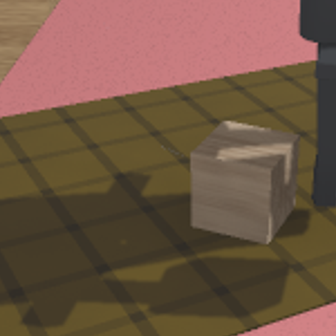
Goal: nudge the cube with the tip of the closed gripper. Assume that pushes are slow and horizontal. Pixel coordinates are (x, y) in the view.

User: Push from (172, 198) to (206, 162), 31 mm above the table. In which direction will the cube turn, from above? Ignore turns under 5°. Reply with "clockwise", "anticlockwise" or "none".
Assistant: clockwise
